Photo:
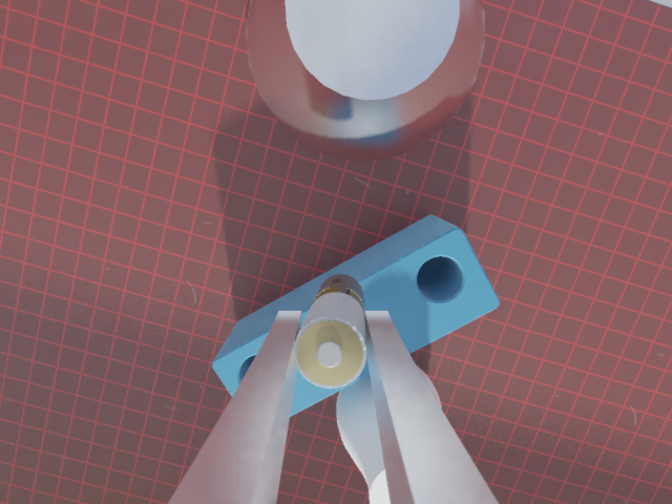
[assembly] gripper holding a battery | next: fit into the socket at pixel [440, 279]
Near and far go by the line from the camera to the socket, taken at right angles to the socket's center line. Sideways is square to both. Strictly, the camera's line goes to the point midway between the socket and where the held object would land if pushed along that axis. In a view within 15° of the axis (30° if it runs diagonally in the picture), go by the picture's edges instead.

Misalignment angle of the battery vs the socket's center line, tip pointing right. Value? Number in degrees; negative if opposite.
1
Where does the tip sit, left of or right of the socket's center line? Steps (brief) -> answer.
Tip at [340, 296], socket at [440, 279]
Gap along the axis ≈ 14.0 mm
Pushed straight in, it lands at [340, 286]
Its miss has a component of 93.0 px left
Scale that way ≈ 2.32 px/mm
Offset = 93.0 / 2.32 = 40.1 mm
=> Left
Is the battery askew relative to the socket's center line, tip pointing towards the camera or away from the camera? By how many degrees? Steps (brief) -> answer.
Tip at [340, 296]
50 mm back along its center line: [333, 334]
If it were straight, that would be at [344, 350]
The difference has a component of 18.1 px towards the camera
At about 3.37 px/mm, that's 18.1 / 3.37 = 5.4 mm
Its back end leans asin(5.4 / 50) = 6° that way, so its tip points away from the camera
=> Away, 6°
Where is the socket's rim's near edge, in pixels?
[430, 259]
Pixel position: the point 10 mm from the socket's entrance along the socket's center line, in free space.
[446, 285]
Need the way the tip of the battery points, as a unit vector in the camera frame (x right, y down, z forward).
[0.06, -0.09, 0.99]
